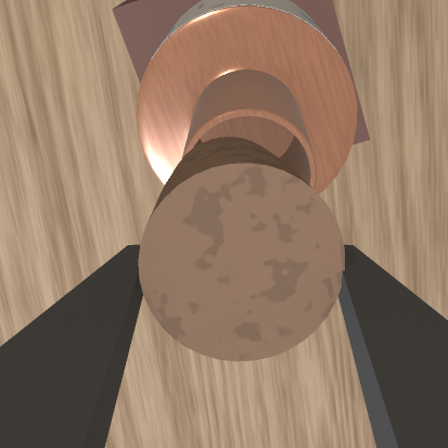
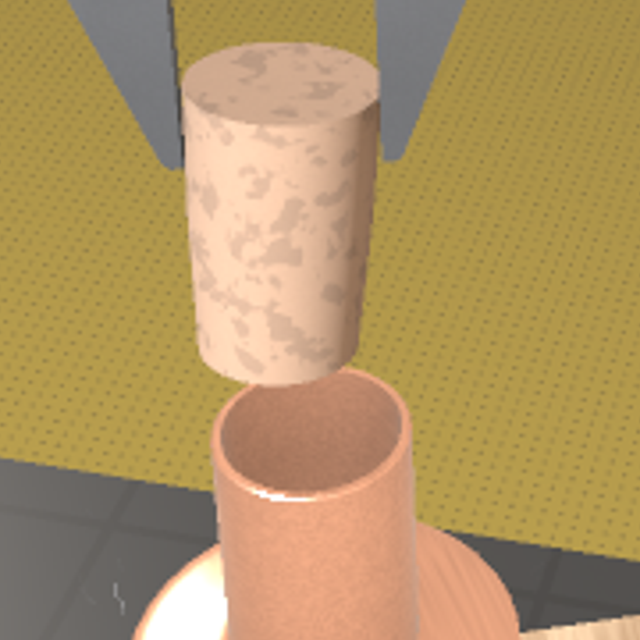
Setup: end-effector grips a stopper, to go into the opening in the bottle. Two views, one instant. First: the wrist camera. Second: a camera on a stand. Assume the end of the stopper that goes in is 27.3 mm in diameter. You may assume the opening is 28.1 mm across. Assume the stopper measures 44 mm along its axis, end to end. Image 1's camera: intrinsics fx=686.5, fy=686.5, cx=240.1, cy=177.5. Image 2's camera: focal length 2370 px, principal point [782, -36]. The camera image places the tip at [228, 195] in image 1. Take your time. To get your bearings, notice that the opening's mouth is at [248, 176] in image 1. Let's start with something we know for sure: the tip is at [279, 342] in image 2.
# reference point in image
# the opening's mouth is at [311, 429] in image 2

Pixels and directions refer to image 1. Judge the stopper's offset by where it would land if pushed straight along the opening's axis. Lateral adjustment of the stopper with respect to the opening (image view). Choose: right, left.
Right
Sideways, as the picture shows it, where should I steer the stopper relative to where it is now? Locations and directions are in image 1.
Further right
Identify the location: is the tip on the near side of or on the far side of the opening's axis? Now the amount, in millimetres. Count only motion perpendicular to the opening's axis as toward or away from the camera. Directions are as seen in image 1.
near side, 1.7 mm
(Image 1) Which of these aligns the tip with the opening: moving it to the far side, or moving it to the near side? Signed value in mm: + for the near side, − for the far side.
-1.7
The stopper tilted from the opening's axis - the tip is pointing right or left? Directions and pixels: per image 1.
left
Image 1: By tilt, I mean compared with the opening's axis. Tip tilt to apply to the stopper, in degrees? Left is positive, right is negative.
-3°
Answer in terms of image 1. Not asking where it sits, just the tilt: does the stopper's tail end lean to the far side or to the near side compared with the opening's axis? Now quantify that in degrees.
near side, 9°
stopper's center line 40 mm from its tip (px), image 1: [240, 255]
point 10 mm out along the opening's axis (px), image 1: [248, 192]
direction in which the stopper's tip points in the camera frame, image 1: [-0.06, -0.19, 0.98]
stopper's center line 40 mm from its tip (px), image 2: [282, 108]
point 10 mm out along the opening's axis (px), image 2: [308, 380]
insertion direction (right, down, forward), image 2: [-0.05, 0.85, 0.52]
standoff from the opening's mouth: 16.3 mm
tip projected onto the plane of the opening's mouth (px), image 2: [284, 422]
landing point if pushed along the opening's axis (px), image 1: [229, 169]
